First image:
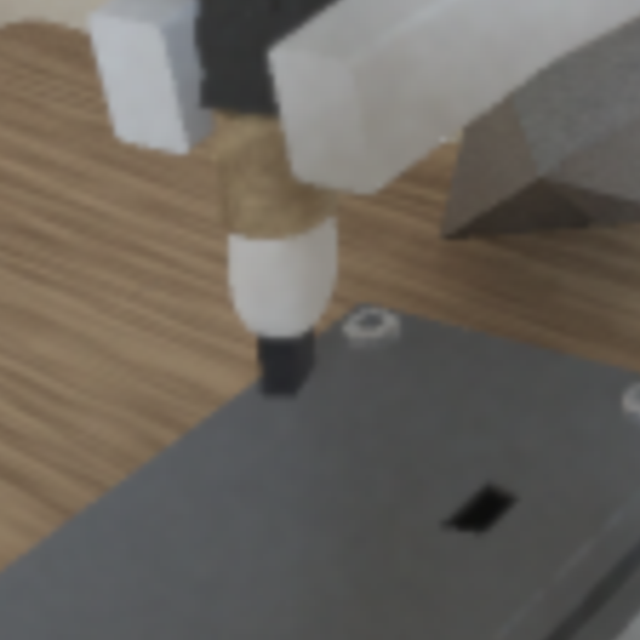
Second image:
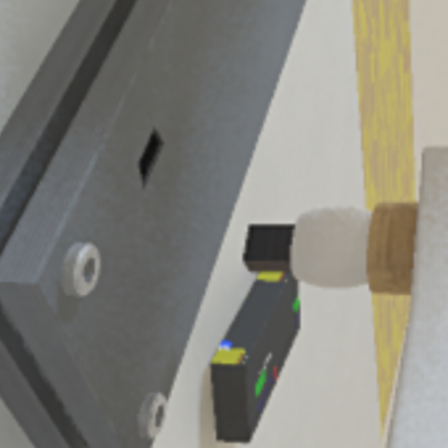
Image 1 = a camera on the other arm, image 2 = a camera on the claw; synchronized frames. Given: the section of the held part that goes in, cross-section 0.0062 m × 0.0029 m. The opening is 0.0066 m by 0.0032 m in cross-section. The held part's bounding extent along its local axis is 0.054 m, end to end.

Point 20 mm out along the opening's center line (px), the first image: (461, 296)
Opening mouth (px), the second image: (150, 155)
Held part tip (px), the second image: (248, 245)
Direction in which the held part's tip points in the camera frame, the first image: [0.00, 0.89, 0.47]
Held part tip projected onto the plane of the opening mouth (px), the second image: (185, 241)
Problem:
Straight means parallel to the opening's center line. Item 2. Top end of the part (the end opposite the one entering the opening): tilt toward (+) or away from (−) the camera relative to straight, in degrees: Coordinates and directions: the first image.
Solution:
4°
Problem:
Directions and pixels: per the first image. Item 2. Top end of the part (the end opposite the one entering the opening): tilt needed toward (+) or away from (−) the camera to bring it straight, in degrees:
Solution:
-4°
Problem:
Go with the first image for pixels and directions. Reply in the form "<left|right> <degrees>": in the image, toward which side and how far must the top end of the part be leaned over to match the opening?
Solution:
left 4
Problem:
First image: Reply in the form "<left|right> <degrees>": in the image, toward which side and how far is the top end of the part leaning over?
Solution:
right 4
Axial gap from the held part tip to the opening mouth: 8.3 mm
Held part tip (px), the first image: (289, 379)
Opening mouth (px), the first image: (482, 509)
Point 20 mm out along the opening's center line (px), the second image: (318, 166)
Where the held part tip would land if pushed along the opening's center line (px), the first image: (301, 462)
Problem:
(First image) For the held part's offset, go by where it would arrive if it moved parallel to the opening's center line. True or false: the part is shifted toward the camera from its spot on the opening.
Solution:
False
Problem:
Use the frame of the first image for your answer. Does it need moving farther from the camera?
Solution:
No.
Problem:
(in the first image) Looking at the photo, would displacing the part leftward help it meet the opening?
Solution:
No
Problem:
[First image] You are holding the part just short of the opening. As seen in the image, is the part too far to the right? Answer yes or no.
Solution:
No
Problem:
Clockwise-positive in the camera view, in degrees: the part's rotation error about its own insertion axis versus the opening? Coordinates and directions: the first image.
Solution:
-18°
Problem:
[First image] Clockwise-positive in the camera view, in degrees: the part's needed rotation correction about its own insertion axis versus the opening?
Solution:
18°
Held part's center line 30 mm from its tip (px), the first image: (272, 59)
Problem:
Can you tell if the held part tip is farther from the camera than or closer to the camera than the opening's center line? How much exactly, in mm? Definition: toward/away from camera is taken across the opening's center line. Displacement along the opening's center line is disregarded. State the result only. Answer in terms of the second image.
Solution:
Farther, 15.1 mm
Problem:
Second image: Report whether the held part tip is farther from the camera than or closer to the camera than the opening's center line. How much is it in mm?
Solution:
Farther, 15.1 mm
